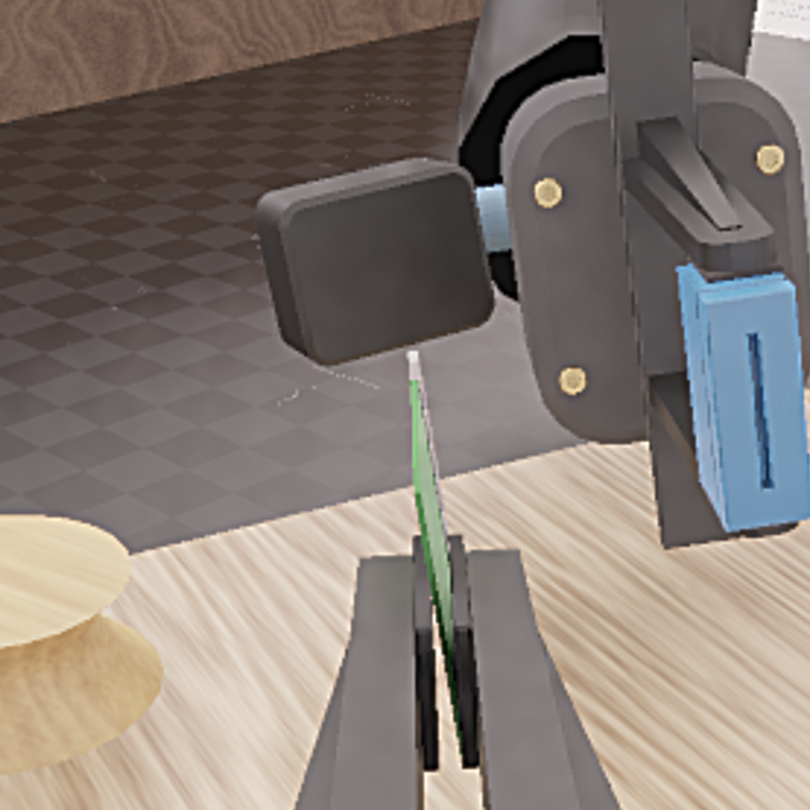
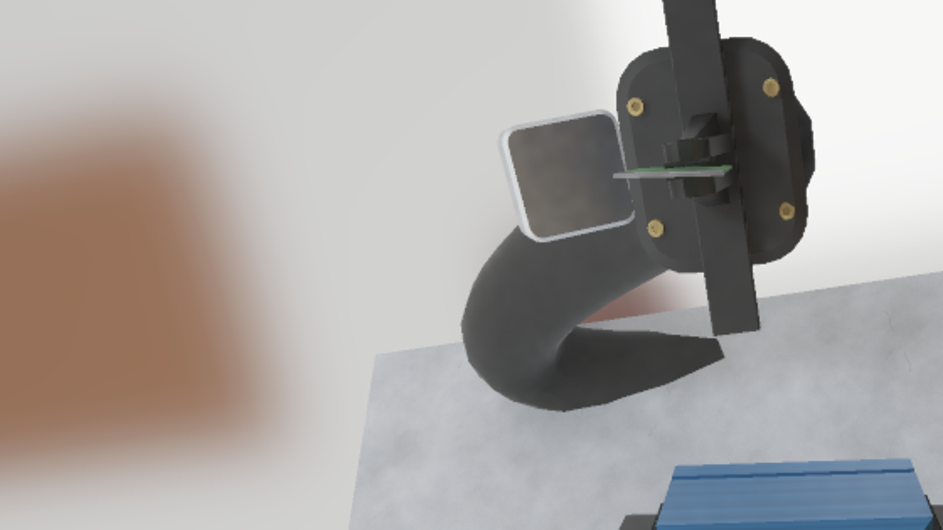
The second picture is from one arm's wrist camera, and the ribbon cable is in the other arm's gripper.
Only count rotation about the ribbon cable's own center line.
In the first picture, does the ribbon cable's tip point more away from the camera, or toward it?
Away

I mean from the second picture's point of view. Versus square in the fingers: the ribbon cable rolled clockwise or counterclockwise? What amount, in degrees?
Clockwise, 6.1 degrees

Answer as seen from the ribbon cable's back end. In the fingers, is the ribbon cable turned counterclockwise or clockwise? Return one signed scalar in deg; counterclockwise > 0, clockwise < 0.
6.1

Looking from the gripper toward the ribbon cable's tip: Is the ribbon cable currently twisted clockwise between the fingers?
No

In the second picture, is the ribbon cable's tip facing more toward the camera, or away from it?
Toward

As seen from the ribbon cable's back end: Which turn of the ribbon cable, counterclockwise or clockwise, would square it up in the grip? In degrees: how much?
Clockwise, 6.1 degrees
